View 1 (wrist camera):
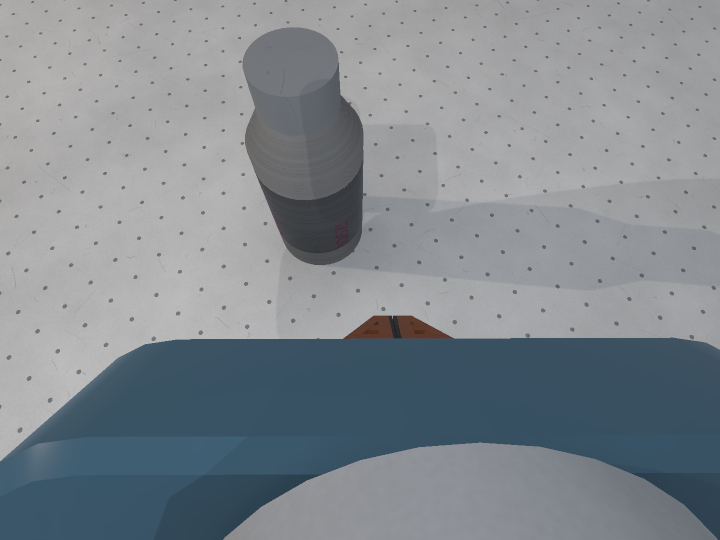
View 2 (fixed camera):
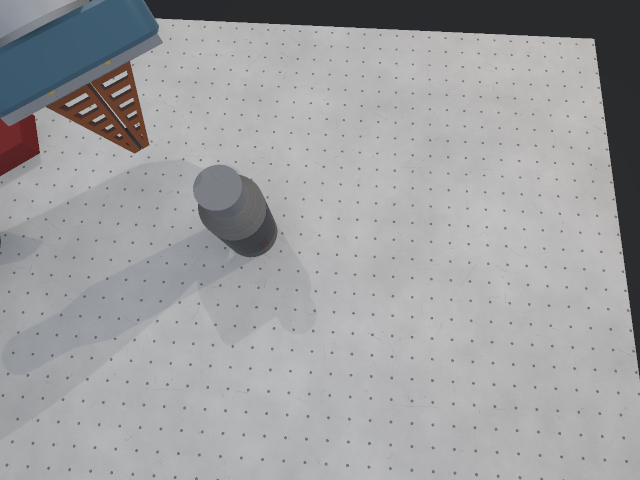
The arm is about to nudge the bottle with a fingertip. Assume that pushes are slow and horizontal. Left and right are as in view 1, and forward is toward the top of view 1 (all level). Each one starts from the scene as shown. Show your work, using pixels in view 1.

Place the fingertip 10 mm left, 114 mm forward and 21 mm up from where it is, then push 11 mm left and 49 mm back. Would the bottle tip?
Center of mass: (312, 177)
Path: (359, 5) to (325, 109)
The push is 90 mm up, and the edge of the base is 22 mm past the center of mass.
Tipping takes table friction over about 0.2, and most tables have more.
Answer: Yes.

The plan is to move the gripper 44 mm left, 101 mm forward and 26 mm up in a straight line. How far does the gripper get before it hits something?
Path of the gripper's tip: (392, 327) to (258, 16)
Height above the table: 69 mm to 95 mm
After 62 mm, a finger hits the bottle at (298, 135).
Answer: About 62 mm

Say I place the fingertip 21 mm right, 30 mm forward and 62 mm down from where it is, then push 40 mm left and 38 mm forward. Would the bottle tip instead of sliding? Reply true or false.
Center of mass: (312, 177)
Path: (423, 297) to (341, 227)
The push is 7 mm up, and the edge of the base is 22 mm past the center of mass.
Tipping takes table friction over about 3.1, and most tables have less.
Answer: false
